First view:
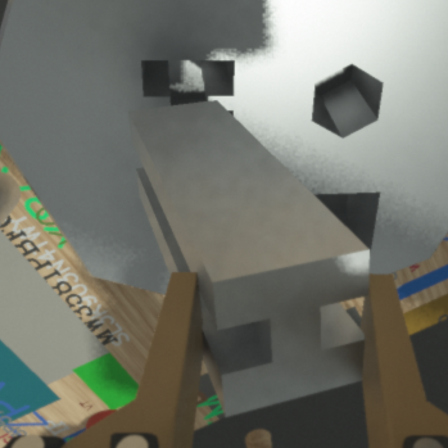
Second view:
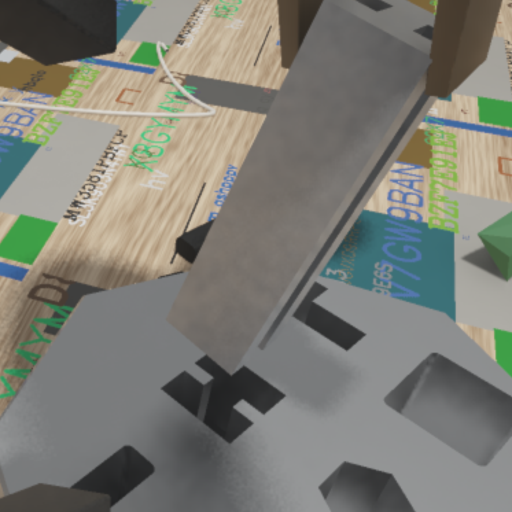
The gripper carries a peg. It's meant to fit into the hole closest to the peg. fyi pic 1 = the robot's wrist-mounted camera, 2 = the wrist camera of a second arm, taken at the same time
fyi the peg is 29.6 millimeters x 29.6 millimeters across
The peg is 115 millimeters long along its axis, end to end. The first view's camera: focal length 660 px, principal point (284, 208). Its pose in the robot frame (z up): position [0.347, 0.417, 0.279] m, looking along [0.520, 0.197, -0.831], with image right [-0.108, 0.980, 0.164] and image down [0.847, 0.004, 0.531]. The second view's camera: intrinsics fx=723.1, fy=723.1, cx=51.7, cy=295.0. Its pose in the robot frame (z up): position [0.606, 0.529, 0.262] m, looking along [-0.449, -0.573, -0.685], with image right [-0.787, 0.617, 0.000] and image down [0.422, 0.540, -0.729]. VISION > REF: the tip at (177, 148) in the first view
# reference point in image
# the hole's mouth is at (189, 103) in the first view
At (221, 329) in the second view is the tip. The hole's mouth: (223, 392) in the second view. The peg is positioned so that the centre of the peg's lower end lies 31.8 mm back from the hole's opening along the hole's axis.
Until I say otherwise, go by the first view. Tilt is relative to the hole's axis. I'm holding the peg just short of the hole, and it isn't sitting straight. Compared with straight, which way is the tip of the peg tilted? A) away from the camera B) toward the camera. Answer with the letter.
A
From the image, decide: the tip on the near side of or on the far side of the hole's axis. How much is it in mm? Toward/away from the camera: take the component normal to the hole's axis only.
2.2 mm to the far side
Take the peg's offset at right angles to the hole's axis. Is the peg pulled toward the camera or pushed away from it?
pushed
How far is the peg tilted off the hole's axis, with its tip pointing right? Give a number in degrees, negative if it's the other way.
-10.0
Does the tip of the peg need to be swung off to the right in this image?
Yes.
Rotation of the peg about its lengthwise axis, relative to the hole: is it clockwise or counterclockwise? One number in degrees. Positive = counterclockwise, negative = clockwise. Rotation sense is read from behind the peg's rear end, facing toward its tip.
3.6
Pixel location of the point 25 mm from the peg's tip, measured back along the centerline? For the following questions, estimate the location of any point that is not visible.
(193, 173)
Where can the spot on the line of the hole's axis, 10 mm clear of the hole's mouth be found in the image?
(190, 114)
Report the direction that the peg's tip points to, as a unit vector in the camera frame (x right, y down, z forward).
[-0.33, -0.38, 0.86]
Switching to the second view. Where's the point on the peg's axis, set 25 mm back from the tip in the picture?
(250, 279)
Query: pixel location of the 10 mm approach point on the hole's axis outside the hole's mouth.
(227, 374)
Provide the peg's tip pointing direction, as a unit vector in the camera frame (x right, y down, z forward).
[-0.23, 0.69, 0.68]
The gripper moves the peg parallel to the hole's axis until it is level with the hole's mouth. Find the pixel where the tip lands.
(208, 387)
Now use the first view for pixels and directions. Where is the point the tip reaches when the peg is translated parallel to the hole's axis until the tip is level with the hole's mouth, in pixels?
(175, 109)
